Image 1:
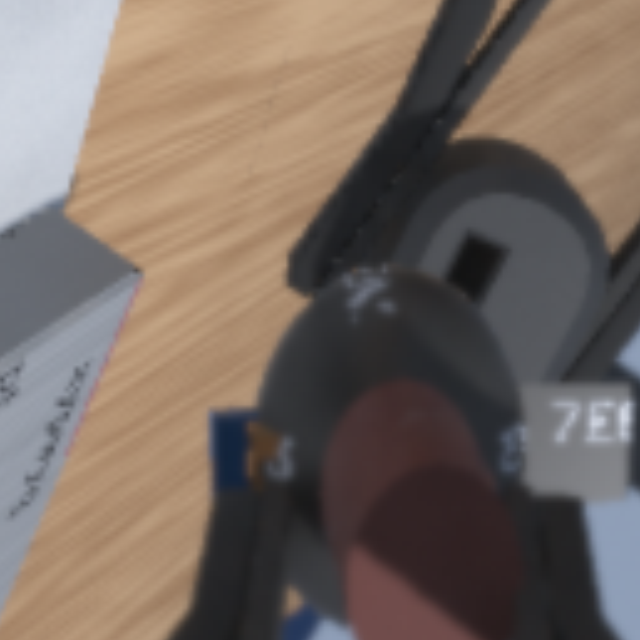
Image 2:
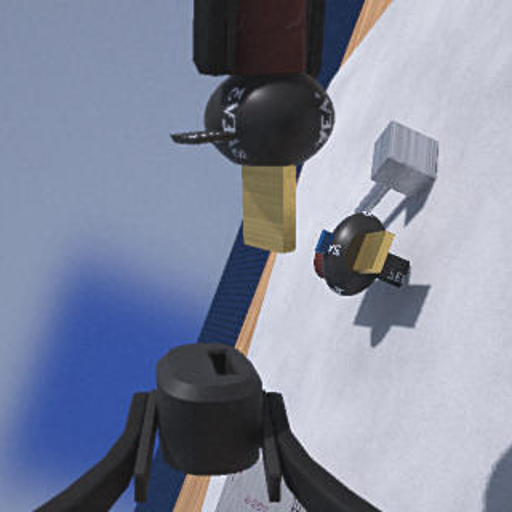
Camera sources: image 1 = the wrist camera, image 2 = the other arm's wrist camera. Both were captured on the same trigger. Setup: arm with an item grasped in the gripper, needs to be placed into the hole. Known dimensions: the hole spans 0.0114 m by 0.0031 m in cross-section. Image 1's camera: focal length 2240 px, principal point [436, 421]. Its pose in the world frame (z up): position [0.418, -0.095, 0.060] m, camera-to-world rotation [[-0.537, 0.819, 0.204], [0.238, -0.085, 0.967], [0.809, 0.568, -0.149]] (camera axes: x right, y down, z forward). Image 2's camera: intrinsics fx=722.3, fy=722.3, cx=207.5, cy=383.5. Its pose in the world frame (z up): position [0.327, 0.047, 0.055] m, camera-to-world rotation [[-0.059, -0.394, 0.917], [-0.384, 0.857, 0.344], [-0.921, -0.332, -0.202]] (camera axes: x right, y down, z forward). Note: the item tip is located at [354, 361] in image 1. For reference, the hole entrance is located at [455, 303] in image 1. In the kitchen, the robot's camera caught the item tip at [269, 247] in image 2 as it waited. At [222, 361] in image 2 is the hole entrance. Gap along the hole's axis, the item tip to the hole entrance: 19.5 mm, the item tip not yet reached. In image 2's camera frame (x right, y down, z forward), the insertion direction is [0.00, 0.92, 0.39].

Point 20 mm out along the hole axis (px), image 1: [481, 369]
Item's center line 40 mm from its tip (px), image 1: [426, 561]
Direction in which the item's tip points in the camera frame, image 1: [-0.14, -0.31, 0.94]
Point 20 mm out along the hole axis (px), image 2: [223, 251]
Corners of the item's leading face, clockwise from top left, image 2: [245, 244], [256, 241], [294, 251], [282, 254]
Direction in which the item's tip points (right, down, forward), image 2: [0.05, 0.91, 0.41]
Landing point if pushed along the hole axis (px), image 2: [265, 351]
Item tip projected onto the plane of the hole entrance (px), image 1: [341, 298]

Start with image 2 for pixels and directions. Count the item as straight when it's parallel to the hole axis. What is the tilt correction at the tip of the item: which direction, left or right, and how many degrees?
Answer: Left, 3°

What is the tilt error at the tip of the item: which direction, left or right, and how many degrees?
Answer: Right, 3°

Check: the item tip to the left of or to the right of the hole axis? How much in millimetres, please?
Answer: Right, 7.8 mm

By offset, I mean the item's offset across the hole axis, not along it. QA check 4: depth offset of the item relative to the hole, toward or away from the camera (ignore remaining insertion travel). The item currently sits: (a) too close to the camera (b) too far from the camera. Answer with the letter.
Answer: b

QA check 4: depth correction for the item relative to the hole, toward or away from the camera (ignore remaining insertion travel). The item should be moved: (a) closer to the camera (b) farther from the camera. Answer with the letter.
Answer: a

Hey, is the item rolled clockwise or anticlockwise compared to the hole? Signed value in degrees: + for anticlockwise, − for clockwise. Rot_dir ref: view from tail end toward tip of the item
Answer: +26

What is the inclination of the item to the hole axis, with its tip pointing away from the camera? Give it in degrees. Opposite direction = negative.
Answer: +1
